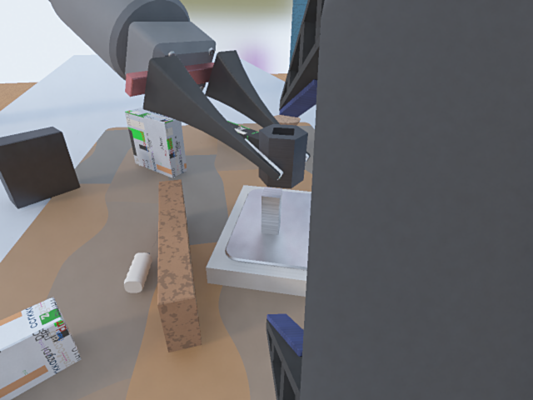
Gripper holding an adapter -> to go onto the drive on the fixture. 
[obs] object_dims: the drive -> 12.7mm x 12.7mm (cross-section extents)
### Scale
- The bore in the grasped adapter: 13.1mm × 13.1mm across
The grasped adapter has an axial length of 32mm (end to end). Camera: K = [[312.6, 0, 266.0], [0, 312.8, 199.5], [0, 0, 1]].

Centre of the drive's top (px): (272, 192)
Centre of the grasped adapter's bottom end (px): (280, 178)
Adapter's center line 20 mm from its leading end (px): (282, 150)
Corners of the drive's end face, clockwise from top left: (264, 186), (282, 188), (280, 198), (261, 196)
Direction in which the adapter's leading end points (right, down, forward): [-0.02, 0.85, 0.52]
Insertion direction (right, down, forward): [-0.02, 0.85, 0.52]
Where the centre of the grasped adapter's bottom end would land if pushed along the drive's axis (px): (280, 193)
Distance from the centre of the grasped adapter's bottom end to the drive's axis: 5.4 mm
